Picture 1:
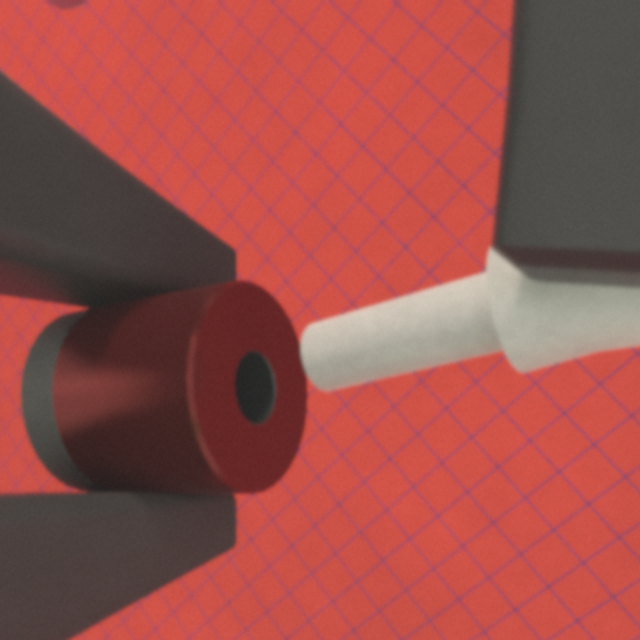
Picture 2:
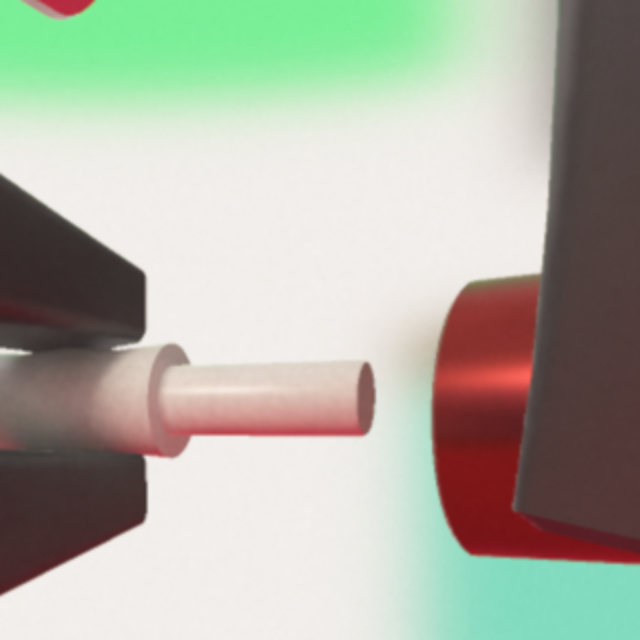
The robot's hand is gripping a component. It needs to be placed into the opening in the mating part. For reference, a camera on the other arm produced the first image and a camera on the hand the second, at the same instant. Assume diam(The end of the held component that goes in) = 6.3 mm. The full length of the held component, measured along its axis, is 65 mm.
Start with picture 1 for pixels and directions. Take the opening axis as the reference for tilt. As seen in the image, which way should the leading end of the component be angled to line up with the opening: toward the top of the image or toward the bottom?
top
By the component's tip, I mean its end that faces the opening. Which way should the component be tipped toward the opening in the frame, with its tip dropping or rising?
rising
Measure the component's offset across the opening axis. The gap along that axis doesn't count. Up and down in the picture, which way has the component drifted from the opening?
Up
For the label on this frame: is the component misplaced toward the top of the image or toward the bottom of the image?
Top
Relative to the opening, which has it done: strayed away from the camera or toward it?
toward
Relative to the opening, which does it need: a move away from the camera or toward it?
away
